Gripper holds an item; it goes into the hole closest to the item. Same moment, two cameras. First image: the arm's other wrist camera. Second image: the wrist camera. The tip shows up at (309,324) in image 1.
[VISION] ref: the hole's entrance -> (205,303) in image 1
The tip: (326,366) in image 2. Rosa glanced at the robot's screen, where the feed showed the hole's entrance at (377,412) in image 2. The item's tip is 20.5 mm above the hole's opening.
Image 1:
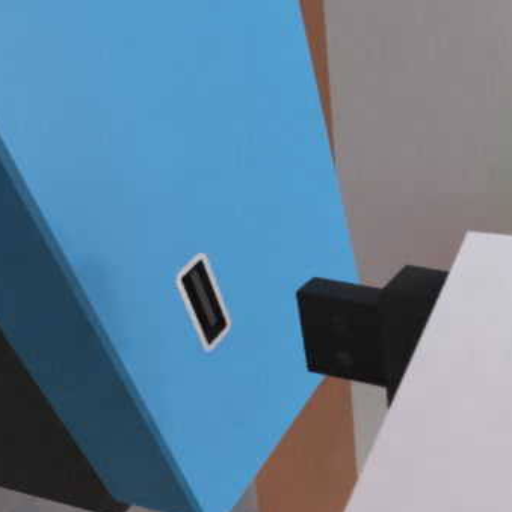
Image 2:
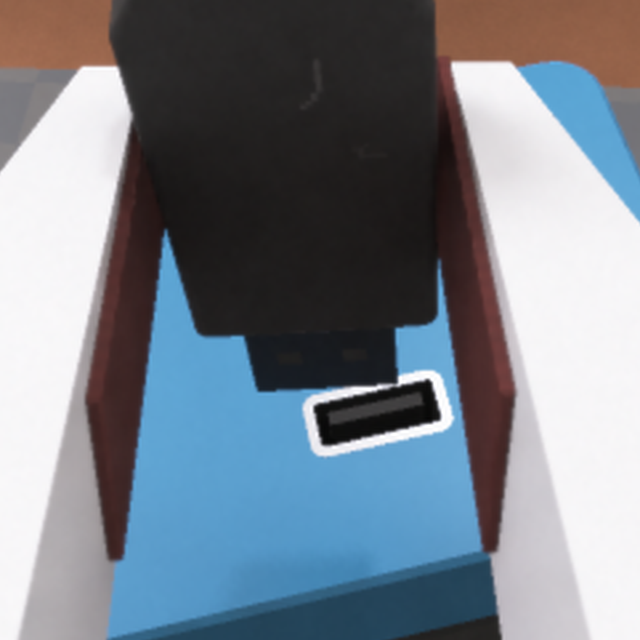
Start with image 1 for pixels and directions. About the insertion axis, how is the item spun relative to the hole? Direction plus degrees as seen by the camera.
CW 11°
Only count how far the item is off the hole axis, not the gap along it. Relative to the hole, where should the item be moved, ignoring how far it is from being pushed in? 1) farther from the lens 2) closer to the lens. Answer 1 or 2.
1
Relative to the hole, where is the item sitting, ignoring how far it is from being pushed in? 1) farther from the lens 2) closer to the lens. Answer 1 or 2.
2
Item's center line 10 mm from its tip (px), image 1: (381,338)
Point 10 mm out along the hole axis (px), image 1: (267,315)
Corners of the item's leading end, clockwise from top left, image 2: (257,346), (395,339), (398,386), (256,393)
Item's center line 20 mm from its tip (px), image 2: (307,233)
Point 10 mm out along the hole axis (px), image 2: (373,364)
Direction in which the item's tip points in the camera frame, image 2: [0.06, 0.60, 0.80]
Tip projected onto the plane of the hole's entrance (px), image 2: (341,468)
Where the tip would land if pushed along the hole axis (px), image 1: (172,298)
